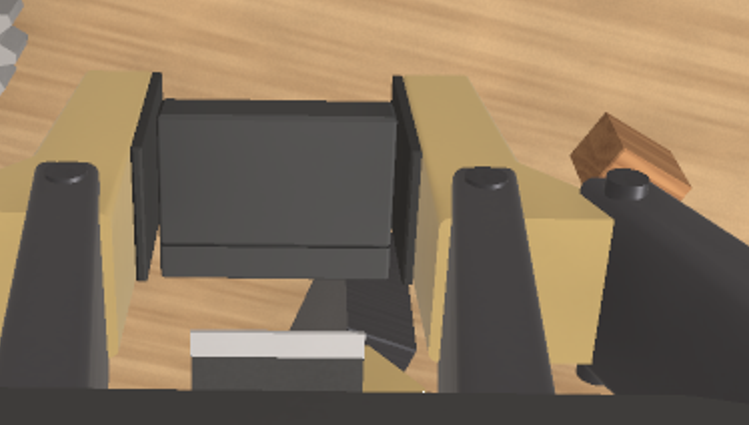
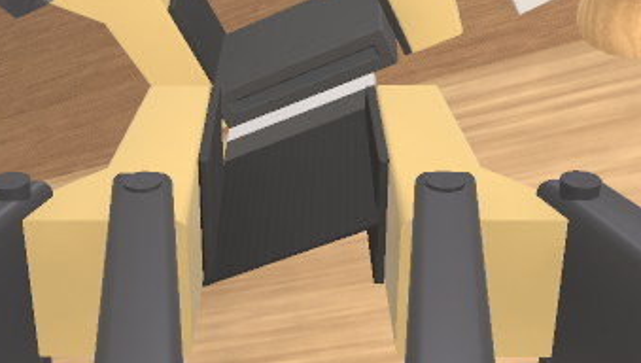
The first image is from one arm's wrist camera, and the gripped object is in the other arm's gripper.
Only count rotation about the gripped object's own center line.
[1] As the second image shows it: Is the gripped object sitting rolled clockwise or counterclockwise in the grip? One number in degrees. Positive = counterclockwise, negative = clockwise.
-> 25
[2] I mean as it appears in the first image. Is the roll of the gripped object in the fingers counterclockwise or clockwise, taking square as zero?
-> clockwise
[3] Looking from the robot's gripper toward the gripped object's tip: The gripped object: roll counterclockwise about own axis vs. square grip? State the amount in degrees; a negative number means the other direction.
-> 25
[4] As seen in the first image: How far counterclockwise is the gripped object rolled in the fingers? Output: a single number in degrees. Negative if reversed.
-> -25
